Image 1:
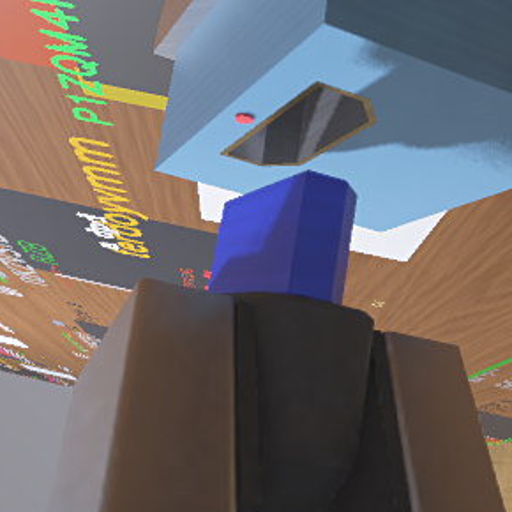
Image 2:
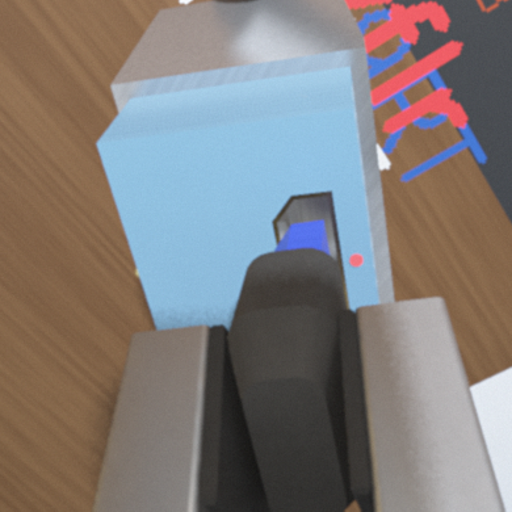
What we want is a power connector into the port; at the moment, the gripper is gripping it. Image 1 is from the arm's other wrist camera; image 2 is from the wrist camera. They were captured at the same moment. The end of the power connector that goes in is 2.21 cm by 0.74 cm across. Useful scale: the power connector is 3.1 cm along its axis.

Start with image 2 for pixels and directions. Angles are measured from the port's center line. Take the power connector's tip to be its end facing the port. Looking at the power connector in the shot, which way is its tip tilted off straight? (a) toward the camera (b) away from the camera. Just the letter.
b

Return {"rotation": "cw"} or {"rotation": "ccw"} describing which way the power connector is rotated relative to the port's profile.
{"rotation": "ccw"}

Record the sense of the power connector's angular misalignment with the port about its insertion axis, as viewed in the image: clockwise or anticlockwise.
anticlockwise
